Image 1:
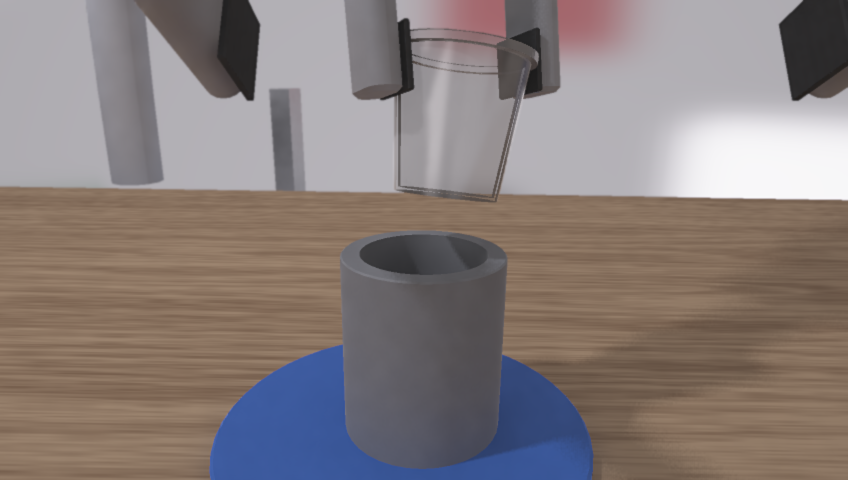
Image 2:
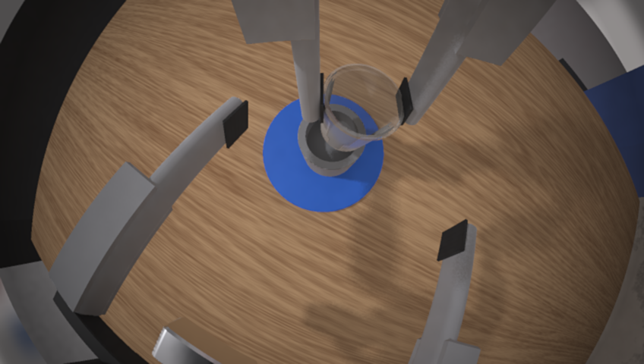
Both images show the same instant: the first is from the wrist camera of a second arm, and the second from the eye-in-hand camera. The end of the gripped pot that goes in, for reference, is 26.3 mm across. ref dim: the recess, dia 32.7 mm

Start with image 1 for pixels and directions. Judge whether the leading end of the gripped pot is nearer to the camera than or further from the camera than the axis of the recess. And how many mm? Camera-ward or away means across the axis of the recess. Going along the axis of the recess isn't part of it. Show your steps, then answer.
Image 1: lower end at [445, 195], recess at [423, 252]
Image 2: lower end at [344, 128], recess at [332, 135]
Let g be the gap along the axis, d the offset away from image 1's camera, and s the offset to the right in image 1
s ≈ 5.2 mm
In image 1 it looks 14.4 mm out along the axis: 0.95 g + 0.31 d - 0.01 s = 14.4
In image 2 it looks 4.8 mm out along the axis: 0.26 g + 0.91 d - 0.33 s = 4.8
Solving: g = 14.2 mm, d = 3.1 mm
=> 3.1 mm further
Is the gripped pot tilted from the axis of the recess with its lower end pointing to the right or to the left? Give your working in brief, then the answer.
Lower end at [445, 195]
30 mm back along its center line: [460, 74]
If it were straight, that would be at [448, 71]
The difference has a component of 12.6 px to the right
At about 4.14 px/mm, that's 12.6 / 4.14 = 3.0 mm
Its rear end leans asin(3.0 / 30) = 6° that way, so its lower end points to the left
=> left
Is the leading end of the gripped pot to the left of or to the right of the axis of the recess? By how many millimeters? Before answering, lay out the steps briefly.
Lower end at [445, 195], recess at [423, 252]
Gap along the axis ≈ 14.2 mm
Pushed straight in, it lands at [444, 249]
Its miss has a component of 20.2 px to the right
Scale that way ≈ 3.88 px/mm
Offset = 20.2 / 3.88 = 5.2 mm
=> 5.2 mm right
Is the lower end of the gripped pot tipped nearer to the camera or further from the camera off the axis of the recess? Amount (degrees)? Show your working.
If it were straight, the gripped pot would be seen about 78° from end-on
It's seen about 88° from end-on
Its rear end leans 88 - 78 = 10° further from the camera, so its lower end points nearer to the camera
=> 10° nearer
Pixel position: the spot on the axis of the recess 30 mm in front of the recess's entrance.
[425, 132]
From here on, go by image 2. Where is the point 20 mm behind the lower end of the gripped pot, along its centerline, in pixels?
[354, 113]
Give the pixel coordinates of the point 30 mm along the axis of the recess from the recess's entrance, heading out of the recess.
[334, 119]
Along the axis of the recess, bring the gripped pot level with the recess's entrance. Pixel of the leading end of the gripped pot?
[342, 135]
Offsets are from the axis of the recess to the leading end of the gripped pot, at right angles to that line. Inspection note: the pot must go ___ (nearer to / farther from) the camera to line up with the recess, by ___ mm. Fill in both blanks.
Nearer to, 1.6 mm
